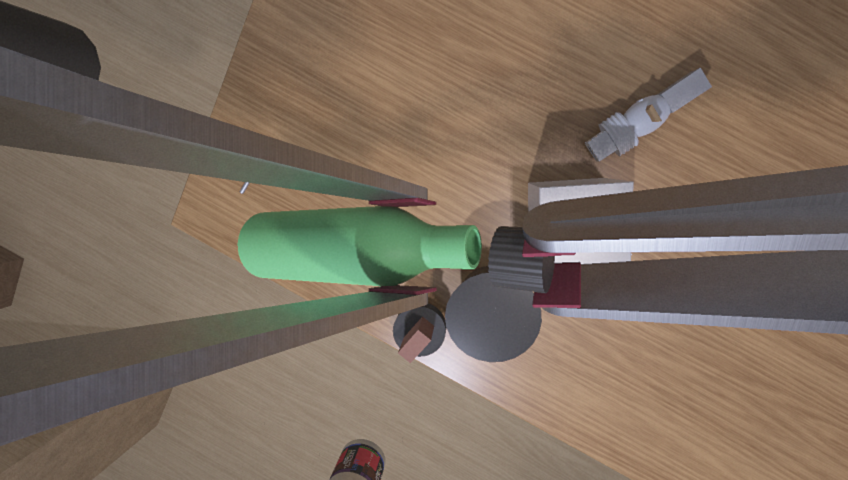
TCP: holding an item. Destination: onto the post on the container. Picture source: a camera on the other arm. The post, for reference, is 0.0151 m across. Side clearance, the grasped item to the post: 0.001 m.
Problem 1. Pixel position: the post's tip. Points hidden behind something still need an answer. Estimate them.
[473, 247]
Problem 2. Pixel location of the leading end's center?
[498, 256]
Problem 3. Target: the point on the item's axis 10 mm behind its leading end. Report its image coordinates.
[528, 259]
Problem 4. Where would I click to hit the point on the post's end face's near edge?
[464, 246]
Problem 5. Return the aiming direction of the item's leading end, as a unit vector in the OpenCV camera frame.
[-0.88, -0.08, 0.47]
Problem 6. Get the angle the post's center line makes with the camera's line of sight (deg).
67°
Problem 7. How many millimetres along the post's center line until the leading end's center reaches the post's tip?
7.3 mm
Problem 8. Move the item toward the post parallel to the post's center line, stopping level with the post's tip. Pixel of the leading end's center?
[478, 255]
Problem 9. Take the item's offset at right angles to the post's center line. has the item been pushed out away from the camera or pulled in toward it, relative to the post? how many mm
pushed out away from the camera, 4.4 mm
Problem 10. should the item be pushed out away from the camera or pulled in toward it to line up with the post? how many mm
pulled in toward the camera, 4.4 mm
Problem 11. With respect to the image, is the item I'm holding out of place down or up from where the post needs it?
down
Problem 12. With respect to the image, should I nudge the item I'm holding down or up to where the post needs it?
up
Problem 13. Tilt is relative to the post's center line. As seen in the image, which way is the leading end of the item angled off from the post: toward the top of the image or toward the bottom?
top
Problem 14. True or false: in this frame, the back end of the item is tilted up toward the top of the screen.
False
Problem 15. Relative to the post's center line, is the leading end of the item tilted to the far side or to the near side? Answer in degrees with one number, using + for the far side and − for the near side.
-2
